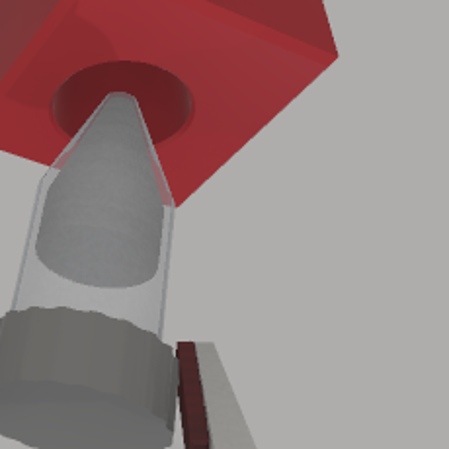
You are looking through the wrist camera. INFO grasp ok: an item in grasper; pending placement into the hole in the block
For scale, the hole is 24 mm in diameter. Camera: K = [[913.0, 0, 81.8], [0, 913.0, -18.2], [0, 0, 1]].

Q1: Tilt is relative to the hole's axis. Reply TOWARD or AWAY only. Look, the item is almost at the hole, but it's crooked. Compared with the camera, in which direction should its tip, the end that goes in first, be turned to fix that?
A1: AWAY

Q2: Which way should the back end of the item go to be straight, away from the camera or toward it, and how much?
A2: Toward the camera, 3 degrees.

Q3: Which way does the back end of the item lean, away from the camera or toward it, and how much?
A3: Away from the camera, 3 degrees.

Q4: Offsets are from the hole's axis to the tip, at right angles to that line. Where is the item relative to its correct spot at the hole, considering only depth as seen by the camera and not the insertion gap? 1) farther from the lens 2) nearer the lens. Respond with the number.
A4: 2

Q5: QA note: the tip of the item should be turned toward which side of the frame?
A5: Left
